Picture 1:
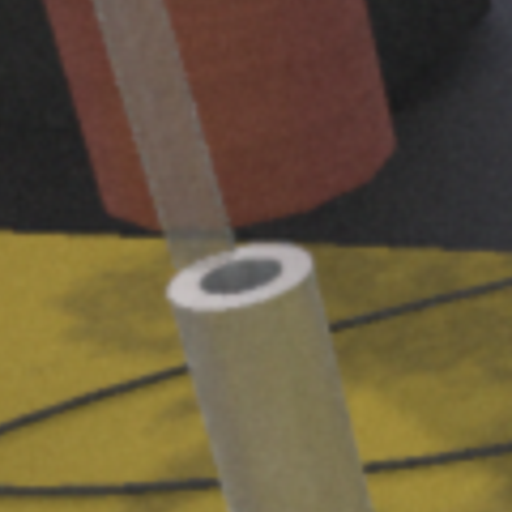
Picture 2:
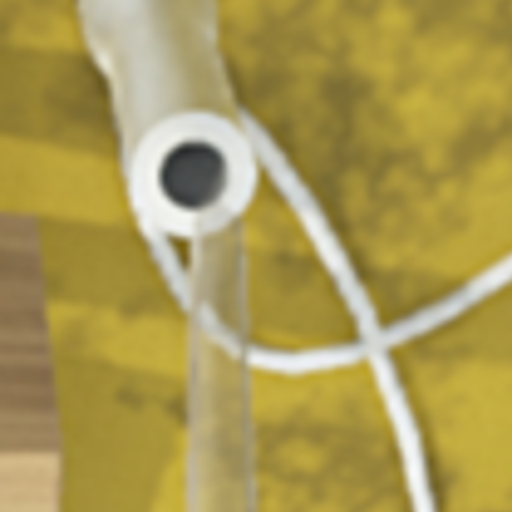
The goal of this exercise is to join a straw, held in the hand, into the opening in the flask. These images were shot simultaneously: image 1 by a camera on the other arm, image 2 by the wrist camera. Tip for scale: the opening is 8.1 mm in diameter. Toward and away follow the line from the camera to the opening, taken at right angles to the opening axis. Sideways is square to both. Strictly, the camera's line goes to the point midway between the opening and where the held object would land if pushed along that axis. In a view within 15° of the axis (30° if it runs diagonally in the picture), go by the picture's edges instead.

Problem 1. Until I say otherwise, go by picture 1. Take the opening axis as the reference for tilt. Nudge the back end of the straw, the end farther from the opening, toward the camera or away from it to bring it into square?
Toward the camera

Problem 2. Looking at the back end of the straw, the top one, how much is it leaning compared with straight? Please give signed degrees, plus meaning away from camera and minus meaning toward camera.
+8°

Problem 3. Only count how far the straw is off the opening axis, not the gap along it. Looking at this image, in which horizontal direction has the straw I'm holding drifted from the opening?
To the left.

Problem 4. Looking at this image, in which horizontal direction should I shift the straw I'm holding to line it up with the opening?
To the right.

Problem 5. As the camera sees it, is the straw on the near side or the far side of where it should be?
the near side

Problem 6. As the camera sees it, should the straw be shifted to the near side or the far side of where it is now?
the far side

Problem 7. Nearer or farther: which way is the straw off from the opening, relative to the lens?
Nearer
